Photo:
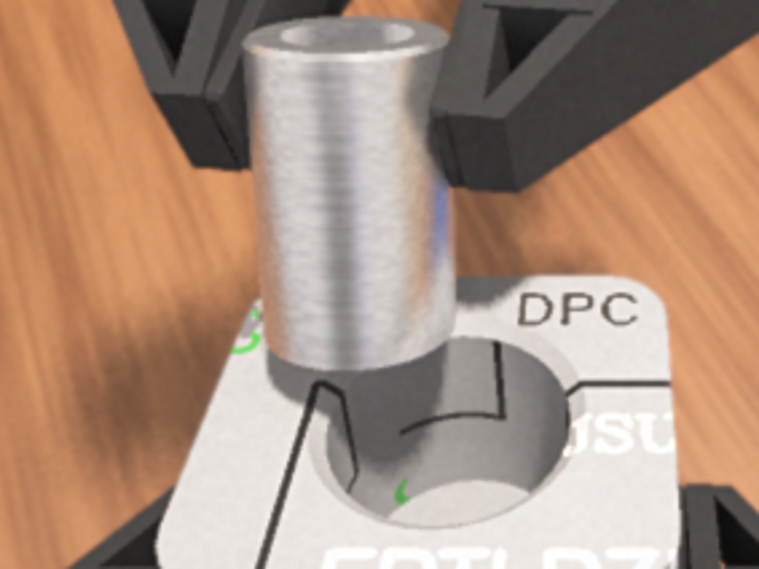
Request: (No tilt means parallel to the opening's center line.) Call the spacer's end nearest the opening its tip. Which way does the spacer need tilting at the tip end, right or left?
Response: Right
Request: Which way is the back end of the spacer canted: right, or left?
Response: It's canted right.
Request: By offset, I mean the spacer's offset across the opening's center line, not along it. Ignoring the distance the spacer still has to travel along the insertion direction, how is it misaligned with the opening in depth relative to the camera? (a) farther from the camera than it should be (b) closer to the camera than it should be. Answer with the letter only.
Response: a
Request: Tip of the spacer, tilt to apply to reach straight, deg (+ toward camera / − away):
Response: -15.9°
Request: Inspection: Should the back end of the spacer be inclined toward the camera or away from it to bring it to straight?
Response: The back end should be inclined 15.9° toward the camera.
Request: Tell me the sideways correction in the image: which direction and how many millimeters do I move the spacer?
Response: Right, 5.9 mm
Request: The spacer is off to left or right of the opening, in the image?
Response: Left
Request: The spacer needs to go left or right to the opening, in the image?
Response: Right
